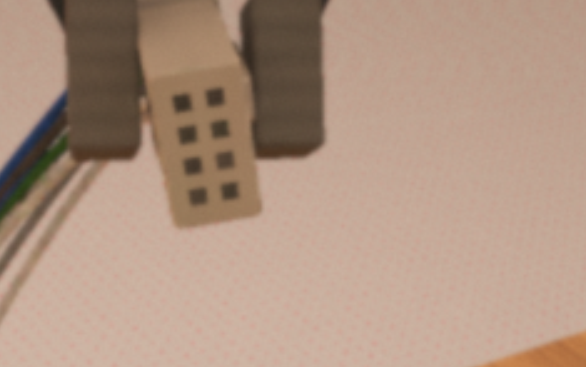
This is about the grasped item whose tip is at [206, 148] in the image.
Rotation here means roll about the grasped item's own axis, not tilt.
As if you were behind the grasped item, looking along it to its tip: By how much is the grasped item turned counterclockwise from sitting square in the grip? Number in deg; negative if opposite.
-10
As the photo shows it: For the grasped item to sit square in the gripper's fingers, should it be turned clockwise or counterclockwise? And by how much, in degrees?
clockwise, 10°
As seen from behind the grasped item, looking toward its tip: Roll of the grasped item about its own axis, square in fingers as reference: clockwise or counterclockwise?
clockwise
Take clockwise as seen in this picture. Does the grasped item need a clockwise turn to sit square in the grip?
yes
